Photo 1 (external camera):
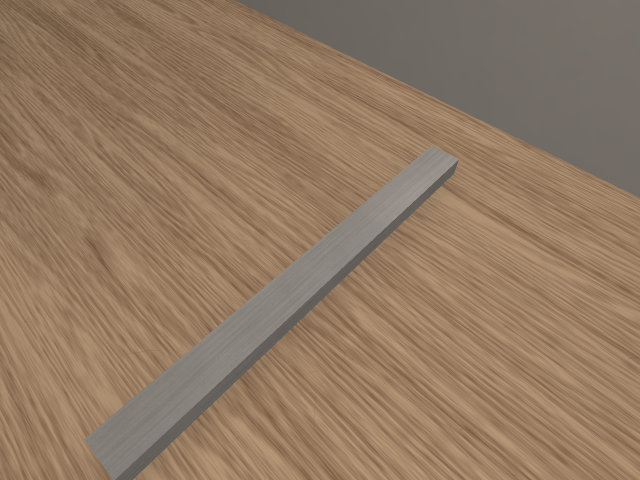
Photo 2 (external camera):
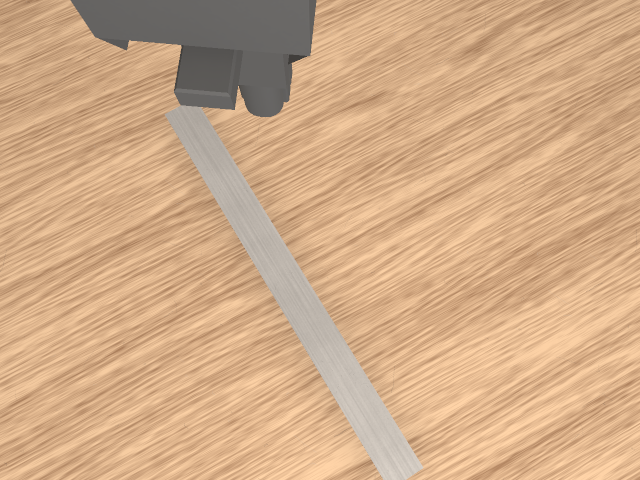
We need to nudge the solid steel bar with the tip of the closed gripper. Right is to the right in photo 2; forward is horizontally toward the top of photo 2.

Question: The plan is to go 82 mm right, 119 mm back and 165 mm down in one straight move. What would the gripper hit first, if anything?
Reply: The table
